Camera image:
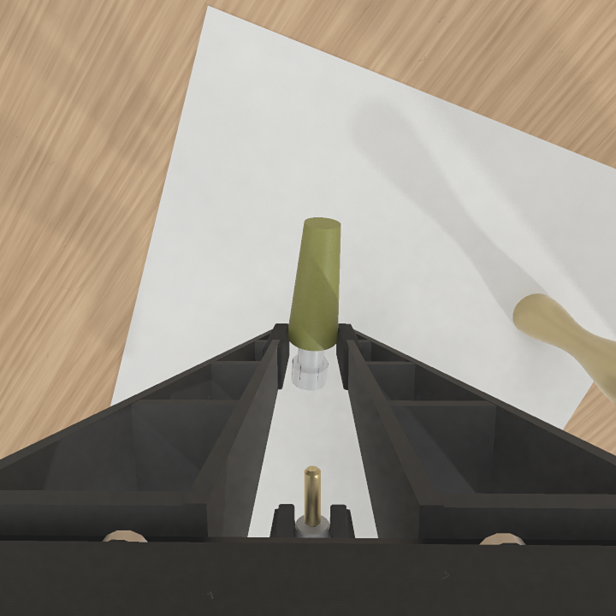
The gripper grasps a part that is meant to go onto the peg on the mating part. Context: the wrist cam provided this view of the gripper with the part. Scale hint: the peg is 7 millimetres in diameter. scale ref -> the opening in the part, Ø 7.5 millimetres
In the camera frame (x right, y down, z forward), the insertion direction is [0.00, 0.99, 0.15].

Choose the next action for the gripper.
Swing the part's back end 4° left and 21° away from the camera, pivoting on its leading end. Shift the part 1.6 mm right and 5.1 mm towards the camera. Then slide it straight on.
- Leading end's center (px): (308, 379)
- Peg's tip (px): (312, 468)
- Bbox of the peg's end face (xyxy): [307, 465, 317, 471]
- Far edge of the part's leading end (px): (309, 368)
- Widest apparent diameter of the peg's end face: 11 px
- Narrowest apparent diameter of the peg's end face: 6 px
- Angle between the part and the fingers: 69°
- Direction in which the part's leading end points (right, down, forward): [-0.07, 0.87, 0.49]
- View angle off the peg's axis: 60°
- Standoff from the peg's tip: 36.3 mm
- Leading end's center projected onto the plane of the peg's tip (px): (308, 462)
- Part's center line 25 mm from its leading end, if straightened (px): (308, 319)
